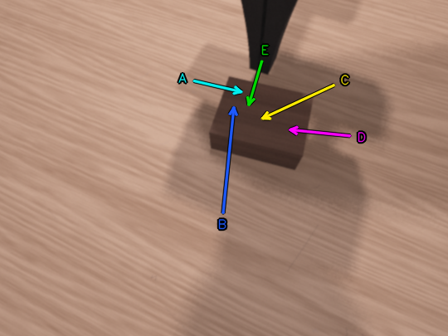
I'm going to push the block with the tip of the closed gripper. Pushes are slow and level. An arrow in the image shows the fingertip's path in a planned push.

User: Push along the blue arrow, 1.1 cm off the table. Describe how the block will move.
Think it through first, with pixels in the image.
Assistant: The push goes from (223, 212) to (233, 107).
In the image, it goes mostly up.
The center of mass is at (261, 122).
The push's line passes left of the center of mass.
Pushing up, left of the center of mass, turns it clockwise.
Answer: It slides, and turns clockwise by about 50° (seen from above).
